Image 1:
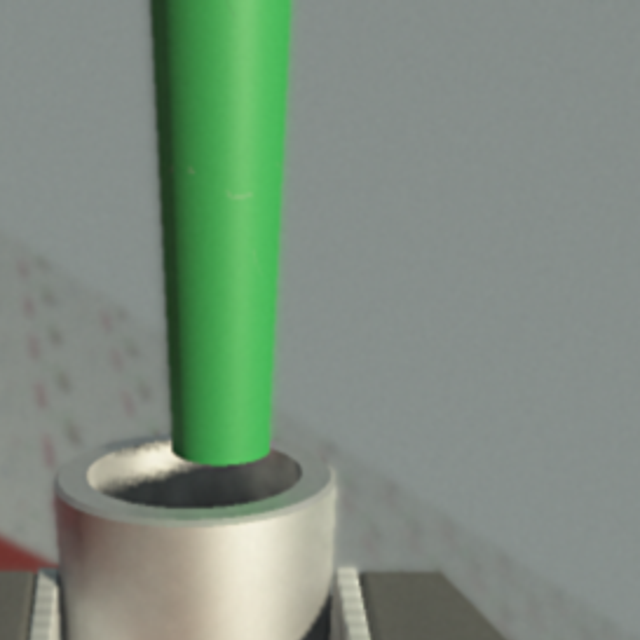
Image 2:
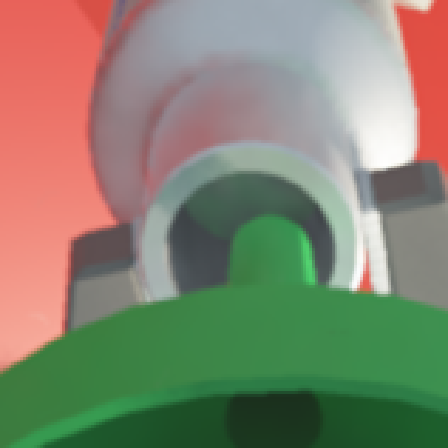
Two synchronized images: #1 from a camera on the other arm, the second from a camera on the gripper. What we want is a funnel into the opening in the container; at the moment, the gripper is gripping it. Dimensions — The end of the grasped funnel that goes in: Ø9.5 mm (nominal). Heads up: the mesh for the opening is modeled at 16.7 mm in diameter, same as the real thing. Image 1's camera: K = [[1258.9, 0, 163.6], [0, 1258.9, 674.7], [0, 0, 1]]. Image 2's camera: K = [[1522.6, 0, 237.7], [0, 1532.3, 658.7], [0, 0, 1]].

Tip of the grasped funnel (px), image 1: (220, 449)
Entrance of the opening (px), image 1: (194, 471)
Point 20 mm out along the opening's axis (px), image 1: (190, 198)
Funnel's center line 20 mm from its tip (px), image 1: (220, 172)
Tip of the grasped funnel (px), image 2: (270, 254)
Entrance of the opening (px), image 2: (250, 255)
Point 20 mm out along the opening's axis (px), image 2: (249, 352)
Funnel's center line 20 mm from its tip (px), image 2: (272, 352)
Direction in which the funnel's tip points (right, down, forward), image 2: [0.01, -0.63, 0.78]
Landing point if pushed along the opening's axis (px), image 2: (270, 247)
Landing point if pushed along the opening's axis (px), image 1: (220, 469)
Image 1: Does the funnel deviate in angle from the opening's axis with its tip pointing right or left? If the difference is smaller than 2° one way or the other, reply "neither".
neither
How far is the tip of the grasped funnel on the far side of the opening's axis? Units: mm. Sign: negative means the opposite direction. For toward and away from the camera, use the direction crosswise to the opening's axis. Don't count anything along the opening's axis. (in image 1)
0.5
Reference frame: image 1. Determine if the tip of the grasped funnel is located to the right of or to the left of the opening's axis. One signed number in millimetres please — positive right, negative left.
2.0
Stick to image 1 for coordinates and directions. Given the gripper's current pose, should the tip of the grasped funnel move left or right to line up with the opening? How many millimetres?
2.0 mm left
